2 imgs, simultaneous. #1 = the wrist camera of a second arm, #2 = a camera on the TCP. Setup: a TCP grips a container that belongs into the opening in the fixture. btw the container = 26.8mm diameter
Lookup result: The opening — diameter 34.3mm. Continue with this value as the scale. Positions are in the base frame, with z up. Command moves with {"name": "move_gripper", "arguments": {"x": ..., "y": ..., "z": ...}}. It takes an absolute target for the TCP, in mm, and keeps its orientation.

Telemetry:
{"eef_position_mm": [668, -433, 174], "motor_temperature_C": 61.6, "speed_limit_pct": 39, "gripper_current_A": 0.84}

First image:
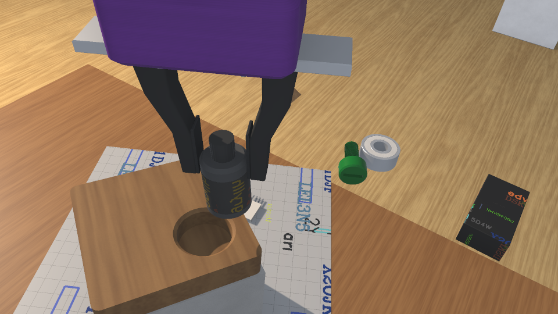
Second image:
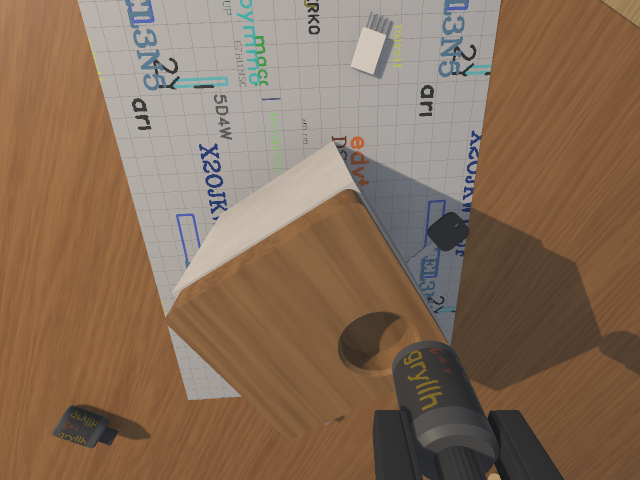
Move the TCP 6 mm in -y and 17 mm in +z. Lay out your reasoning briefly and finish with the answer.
Now at [668, -433, 174]
Move by [0, -6, 17]
x: 668 + 0 = 668
y: -433 - 6 = -439
z: 174 + 17 = 191
So: {"name": "move_gripper", "arguments": {"x": 668, "y": -439, "z": 191}}
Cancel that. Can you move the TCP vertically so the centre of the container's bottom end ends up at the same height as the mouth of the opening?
{"name": "move_gripper", "arguments": {"x": 668, "y": -433, "z": 155}}
